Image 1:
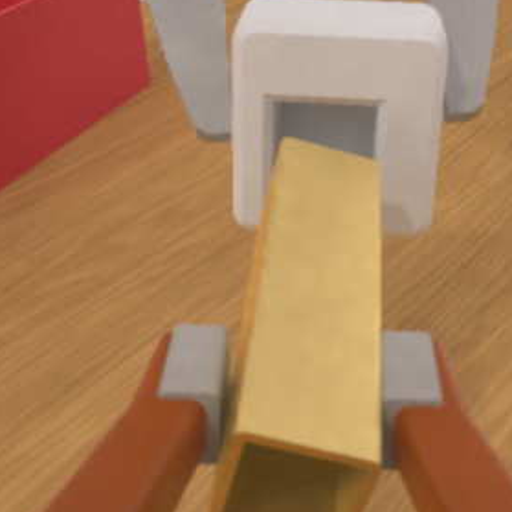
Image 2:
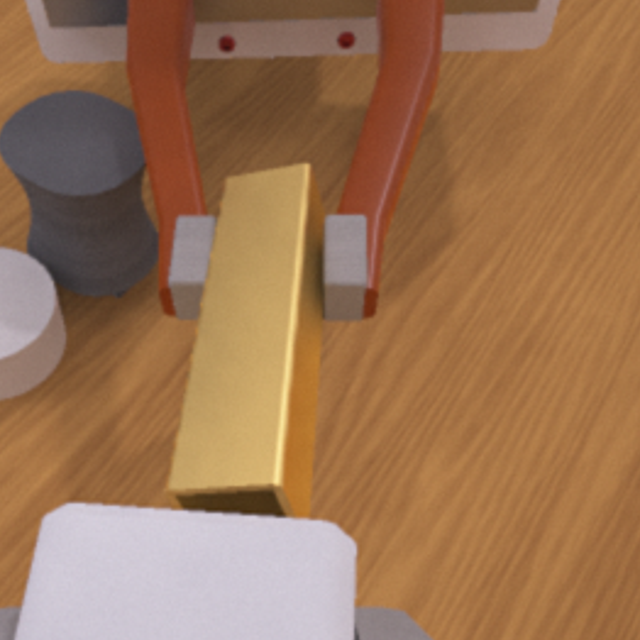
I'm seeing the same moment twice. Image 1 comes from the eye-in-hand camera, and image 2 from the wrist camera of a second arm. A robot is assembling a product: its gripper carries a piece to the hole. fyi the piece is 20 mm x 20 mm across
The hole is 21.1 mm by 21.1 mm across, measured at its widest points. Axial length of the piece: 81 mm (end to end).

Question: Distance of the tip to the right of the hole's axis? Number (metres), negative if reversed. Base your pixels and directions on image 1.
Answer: 0.000

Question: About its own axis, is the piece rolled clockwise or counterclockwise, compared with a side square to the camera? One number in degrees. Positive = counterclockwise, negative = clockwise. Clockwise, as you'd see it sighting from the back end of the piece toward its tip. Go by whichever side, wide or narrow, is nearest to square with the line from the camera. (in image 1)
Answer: -10.8

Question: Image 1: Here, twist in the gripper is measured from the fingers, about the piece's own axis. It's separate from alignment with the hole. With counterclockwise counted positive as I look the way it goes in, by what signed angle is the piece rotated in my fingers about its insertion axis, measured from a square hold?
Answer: -13.3°

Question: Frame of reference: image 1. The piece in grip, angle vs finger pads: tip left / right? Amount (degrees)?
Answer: right, 2.2°

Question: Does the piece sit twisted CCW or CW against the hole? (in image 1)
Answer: It sits twisted 13.6° CW.

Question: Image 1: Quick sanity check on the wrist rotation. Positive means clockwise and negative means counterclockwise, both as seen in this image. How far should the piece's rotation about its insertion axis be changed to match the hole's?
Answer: -13.6°

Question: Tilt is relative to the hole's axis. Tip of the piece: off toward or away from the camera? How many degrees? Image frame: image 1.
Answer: Toward, 7.4°

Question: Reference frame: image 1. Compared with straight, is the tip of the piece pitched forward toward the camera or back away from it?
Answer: The tip is pitched forward toward the camera.

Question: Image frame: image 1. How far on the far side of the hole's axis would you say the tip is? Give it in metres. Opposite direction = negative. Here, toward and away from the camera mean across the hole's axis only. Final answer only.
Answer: 0.003

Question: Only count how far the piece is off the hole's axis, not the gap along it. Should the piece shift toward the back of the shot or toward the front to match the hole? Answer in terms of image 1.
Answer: Toward the front
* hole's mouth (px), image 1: (323, 156)
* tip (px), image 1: (319, 192)
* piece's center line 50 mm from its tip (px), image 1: (304, 352)
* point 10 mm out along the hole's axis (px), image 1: (321, 175)
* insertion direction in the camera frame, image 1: [0.03, -0.48, 0.88]
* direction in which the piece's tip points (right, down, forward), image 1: [0.04, -0.59, 0.81]
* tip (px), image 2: (237, 518)
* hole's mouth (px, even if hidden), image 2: (227, 574)
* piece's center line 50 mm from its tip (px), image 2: (264, 304)
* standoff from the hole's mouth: 0.011 m
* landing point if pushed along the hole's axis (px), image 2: (231, 581)
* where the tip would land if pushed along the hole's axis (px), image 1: (321, 172)

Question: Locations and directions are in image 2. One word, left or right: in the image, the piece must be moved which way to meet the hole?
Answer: left

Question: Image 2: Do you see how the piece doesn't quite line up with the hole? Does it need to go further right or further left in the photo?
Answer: It needs to go further left.

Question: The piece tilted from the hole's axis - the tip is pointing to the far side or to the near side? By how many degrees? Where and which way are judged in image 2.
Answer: near side, 7.3°

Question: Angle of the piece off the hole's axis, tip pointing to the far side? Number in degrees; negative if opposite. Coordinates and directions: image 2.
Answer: -7.3
